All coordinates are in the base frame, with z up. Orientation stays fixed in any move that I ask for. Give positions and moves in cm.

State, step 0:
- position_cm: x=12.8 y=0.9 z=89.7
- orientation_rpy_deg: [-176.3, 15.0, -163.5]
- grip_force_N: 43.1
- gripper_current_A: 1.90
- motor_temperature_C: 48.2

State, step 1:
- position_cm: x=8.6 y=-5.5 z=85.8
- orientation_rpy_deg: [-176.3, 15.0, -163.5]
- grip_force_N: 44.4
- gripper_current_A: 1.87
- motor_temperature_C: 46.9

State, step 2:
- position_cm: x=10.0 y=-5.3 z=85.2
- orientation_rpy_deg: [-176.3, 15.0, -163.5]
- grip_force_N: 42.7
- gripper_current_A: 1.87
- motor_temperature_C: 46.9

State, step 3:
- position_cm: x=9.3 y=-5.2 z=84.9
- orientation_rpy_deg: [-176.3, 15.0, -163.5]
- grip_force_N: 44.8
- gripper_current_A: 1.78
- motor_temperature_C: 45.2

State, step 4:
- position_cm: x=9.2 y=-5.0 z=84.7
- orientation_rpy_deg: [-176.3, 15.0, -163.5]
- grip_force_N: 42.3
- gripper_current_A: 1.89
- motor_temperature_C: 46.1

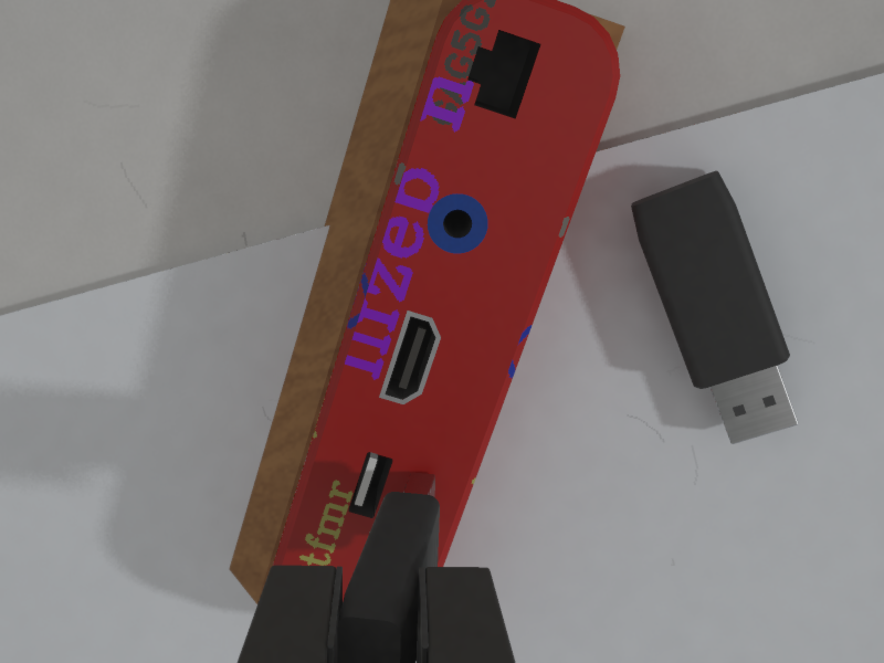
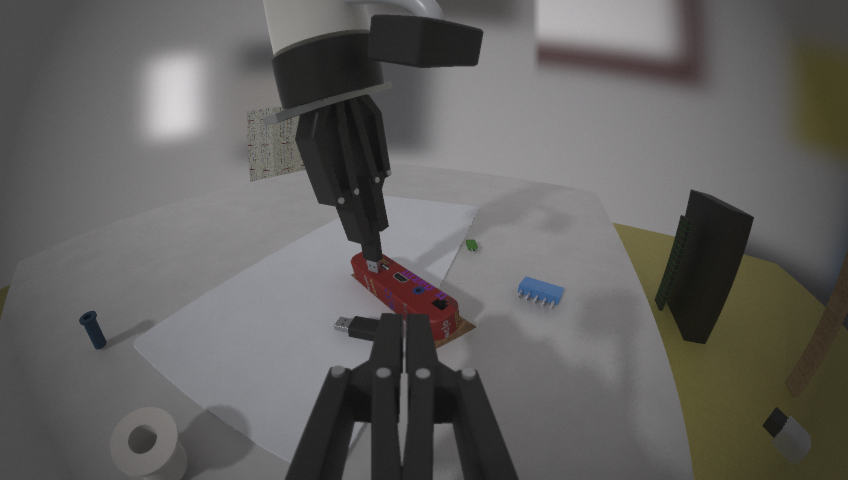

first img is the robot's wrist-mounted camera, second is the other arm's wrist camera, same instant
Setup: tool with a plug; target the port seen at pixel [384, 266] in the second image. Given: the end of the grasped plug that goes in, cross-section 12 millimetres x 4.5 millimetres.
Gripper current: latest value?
1.89 A
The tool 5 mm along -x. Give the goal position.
x=8.7 y=-5.0 z=84.7
